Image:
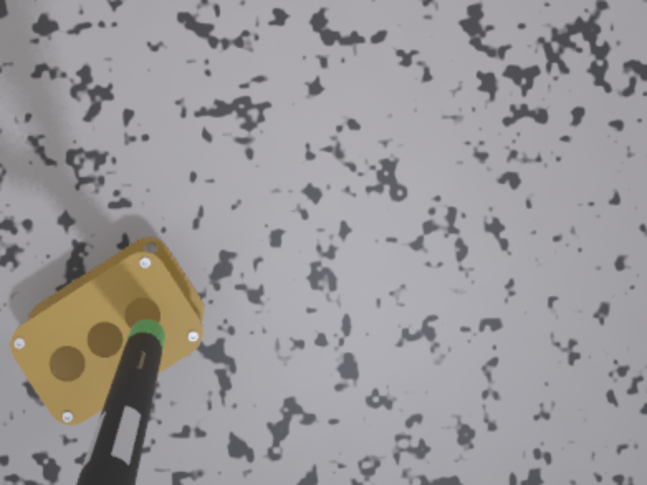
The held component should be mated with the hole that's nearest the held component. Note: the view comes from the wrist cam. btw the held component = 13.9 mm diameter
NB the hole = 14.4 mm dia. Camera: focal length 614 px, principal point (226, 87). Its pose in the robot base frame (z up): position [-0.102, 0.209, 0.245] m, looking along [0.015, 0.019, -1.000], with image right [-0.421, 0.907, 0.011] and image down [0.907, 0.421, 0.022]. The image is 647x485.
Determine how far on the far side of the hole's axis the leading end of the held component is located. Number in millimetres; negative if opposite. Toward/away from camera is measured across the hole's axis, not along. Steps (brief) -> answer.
Leading end at (147, 336), hole at (142, 315)
Gap along the axis ≈ 10.1 mm
Pushed straight in, it lands at (150, 325)
Its miss has a component of 7.2 px further from the camera
Scale that way ≈ 2.5 px/mm
Offset = 7.2 / 2.5 = 2.9 mm
=> 2.9
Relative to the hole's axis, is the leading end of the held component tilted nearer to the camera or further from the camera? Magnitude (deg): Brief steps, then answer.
If it were straight, the held component would be seen about 24° from end-on
It's seen about 24° from end-on
Its tail end leans 24 - 24 = 0°
=> 0 degrees
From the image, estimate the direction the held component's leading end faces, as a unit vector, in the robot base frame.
[0.00, 0.00, -1.00]
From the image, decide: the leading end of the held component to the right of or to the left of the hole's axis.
right
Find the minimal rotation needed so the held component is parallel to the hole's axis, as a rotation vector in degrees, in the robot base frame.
[0, 0, 0]
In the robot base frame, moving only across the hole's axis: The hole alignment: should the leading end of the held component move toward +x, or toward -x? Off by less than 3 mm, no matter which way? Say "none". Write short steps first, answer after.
Move to the right ≈ -4.1 mm, along [-0.14, 0.99, 0.00]
Move further from the camera ≈ -2.9 mm, along [0.99, 0.14, 0.00]
x: -4.1 × -0.14 + -2.9 × 0.99 = -2.3 mm
=> none
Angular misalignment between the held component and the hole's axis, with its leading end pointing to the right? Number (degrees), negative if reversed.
0
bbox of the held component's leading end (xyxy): [132, 320, 162, 351]
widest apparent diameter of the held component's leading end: 31 px
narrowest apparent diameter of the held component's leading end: 31 px
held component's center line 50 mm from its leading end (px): (127, 407)
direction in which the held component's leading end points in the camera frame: [-0.01, -0.02, 1.00]
